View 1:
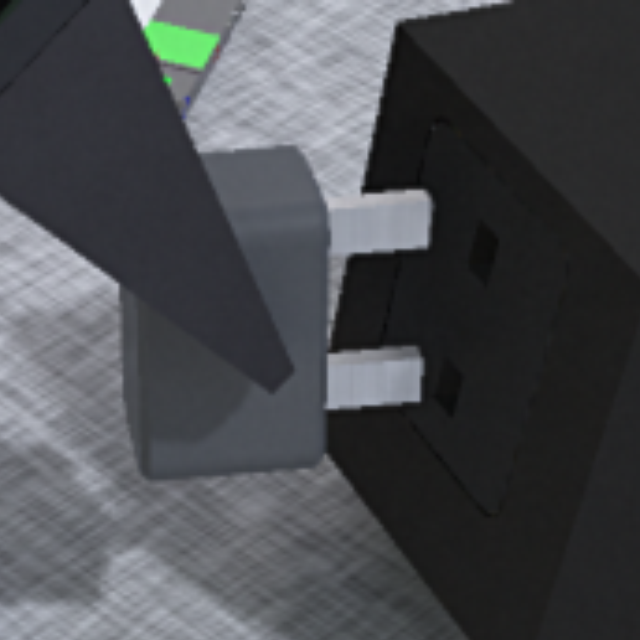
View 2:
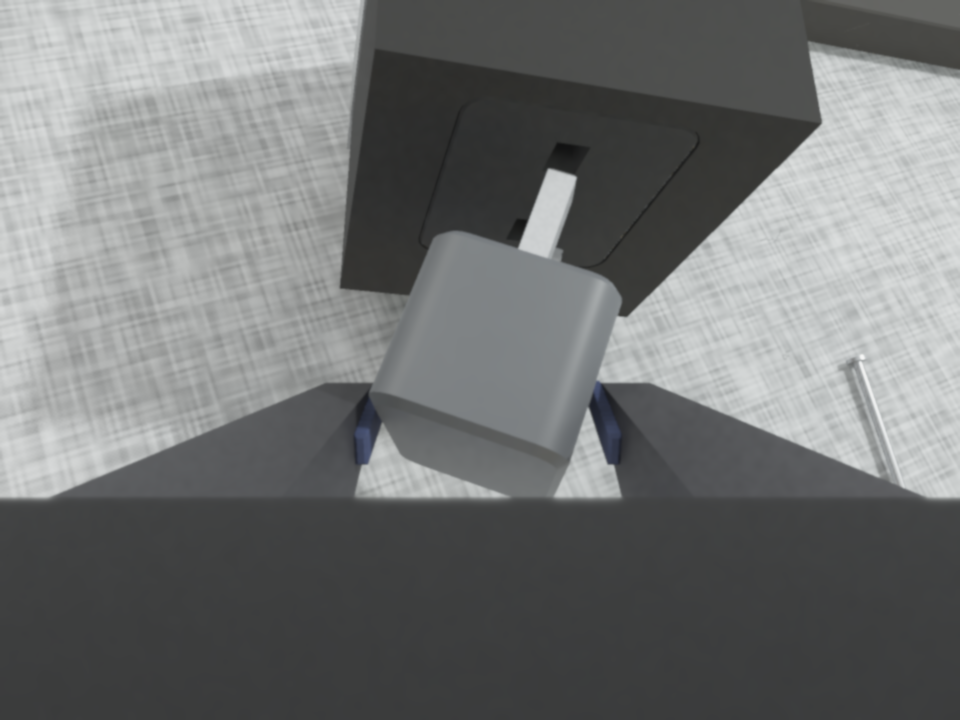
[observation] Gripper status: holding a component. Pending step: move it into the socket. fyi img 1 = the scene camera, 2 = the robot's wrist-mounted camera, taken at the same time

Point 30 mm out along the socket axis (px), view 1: (269, 364)
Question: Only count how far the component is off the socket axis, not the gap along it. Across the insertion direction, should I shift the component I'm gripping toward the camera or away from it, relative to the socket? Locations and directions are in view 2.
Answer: I should shift it away from the camera.
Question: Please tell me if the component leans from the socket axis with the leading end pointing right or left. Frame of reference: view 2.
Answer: Right
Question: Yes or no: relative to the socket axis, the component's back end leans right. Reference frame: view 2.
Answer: No
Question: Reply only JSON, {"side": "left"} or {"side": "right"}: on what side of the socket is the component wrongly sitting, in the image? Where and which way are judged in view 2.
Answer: {"side": "right"}
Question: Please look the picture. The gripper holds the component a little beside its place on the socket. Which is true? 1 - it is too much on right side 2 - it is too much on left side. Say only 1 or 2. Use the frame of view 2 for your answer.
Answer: 1
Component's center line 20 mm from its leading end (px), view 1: (275, 310)
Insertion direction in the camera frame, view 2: [0.00, -0.93, 0.36]
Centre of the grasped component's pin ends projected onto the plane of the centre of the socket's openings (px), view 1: (474, 286)
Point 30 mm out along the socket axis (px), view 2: (549, 370)
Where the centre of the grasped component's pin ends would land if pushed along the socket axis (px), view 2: (554, 178)
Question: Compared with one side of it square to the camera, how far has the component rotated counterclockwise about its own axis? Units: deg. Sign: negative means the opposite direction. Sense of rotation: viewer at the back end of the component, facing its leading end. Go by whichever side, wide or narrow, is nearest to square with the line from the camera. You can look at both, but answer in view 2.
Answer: 5
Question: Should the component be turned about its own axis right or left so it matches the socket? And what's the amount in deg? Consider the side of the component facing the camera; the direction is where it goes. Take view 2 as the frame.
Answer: 13° right
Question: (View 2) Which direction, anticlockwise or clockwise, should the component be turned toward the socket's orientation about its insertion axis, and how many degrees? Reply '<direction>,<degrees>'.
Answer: clockwise,13
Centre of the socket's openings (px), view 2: (544, 197)
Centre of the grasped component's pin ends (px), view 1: (425, 297)
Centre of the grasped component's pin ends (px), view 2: (555, 220)
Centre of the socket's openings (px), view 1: (465, 321)
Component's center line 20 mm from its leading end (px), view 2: (513, 335)
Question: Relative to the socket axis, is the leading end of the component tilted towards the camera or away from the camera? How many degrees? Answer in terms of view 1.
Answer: 18° towards
